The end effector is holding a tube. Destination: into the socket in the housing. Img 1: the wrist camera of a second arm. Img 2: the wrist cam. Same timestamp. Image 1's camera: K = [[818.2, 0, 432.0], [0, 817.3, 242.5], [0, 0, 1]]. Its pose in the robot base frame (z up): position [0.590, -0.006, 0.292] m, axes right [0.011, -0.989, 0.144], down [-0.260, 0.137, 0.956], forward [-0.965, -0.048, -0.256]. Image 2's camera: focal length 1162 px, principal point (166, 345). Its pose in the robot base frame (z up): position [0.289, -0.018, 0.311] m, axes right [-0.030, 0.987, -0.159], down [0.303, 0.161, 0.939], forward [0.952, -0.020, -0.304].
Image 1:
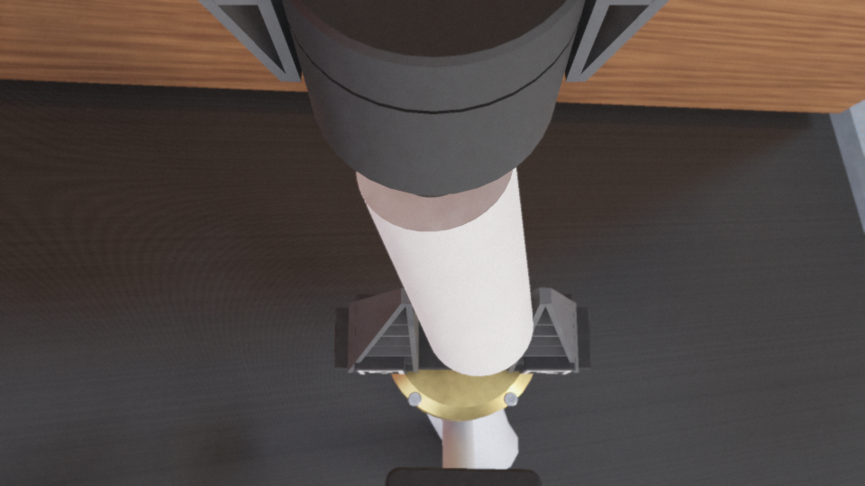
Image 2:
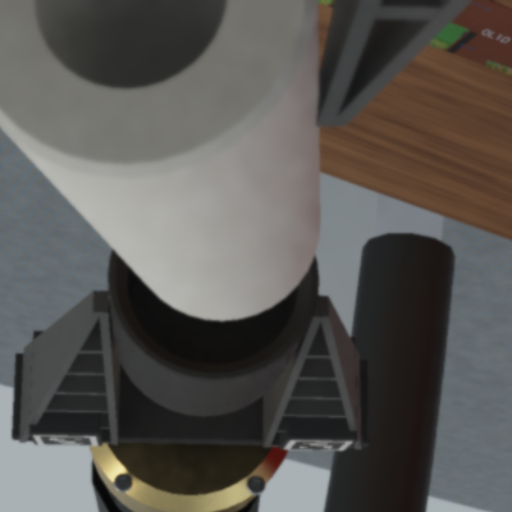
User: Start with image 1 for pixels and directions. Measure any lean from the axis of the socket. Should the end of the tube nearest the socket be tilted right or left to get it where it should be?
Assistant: right
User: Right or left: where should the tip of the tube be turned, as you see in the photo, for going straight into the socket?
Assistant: right
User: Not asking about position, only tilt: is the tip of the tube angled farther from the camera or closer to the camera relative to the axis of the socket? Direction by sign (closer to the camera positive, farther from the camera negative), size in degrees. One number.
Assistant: -7
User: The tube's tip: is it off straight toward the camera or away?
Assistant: Away, by 7°.
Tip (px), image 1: (434, 160)
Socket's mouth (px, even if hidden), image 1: (433, 83)
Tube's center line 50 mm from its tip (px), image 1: (465, 273)
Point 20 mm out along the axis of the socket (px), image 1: (433, 142)
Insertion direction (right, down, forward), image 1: [0.00, -0.33, -0.94]
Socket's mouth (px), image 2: (213, 277)
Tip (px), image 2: (222, 224)
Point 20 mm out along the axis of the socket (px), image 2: (221, 240)
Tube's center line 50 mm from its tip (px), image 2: (183, 126)
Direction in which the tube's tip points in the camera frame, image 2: [0.13, 0.11, 0.98]
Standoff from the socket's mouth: 27.4 mm
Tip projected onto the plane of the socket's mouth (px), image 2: (212, 277)
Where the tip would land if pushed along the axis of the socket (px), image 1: (434, 83)
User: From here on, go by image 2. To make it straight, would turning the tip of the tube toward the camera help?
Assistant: Yes
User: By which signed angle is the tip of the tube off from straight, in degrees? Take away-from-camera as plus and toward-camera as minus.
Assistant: +9°
